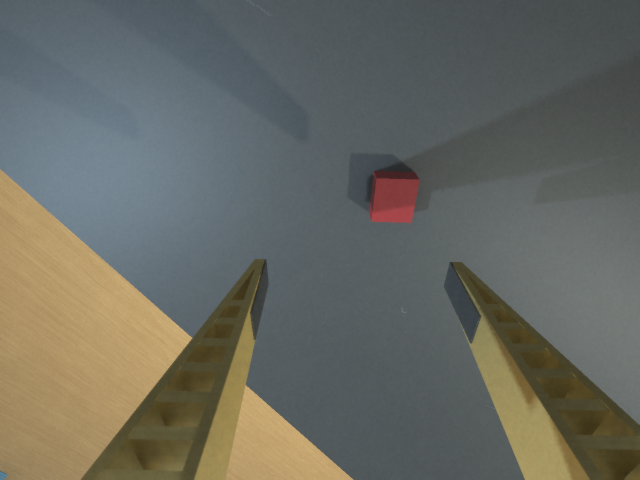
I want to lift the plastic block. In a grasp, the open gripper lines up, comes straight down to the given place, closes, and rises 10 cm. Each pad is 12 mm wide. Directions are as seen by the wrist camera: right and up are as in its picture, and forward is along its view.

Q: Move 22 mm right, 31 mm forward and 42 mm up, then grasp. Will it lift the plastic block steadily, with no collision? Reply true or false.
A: true

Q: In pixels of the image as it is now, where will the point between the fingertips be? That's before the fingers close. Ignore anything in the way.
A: [394, 182]

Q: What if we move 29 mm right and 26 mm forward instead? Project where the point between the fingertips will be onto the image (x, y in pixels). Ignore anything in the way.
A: [411, 267]
